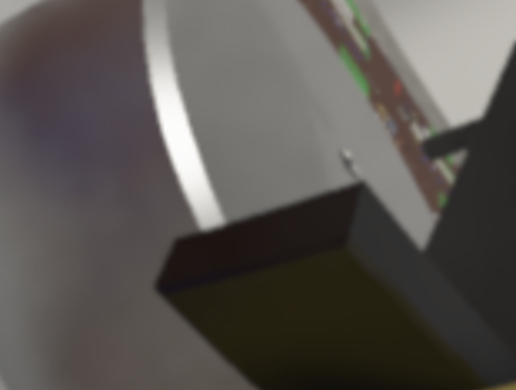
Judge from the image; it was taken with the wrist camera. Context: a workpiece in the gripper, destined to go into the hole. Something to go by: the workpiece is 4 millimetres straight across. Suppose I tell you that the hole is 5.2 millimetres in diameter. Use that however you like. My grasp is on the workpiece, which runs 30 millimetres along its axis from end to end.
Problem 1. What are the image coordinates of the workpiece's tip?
(426, 150)

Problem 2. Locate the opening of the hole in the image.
(349, 164)

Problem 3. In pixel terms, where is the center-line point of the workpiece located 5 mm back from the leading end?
(454, 140)

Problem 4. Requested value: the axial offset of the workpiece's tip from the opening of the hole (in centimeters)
1.15

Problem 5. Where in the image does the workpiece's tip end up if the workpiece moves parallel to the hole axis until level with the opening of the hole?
(362, 182)

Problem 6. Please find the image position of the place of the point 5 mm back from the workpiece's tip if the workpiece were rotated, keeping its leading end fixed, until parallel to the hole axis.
(454, 136)

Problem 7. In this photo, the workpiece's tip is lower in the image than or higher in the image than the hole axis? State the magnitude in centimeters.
0.34 cm lower

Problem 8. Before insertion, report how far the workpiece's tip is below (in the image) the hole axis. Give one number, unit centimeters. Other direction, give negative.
+0.34

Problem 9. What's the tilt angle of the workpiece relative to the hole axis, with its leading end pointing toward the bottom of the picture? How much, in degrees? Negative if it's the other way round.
-6.4

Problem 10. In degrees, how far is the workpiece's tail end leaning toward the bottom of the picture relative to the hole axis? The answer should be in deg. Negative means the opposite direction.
+6.4

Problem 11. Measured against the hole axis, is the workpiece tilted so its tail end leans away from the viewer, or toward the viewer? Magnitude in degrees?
Unclear from this view: somewhere between 40.0° toward and 9.0° toward. A closer look or another angle would help.

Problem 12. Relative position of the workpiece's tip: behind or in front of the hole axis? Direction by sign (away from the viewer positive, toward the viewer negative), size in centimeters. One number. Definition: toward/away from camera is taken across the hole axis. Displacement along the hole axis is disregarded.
+0.19
